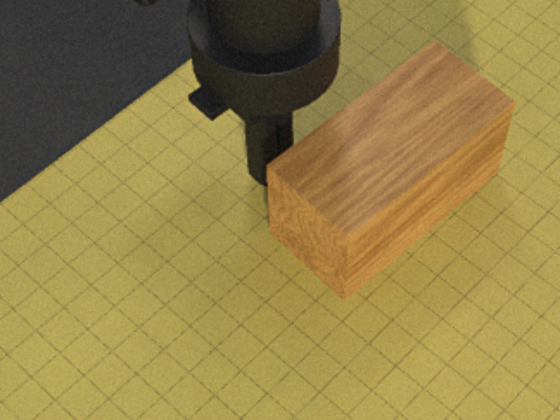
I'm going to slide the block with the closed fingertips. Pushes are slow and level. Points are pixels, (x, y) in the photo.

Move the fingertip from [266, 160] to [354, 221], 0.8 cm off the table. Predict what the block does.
It slides, and turns counterclockwise by about 25° (seen from above).
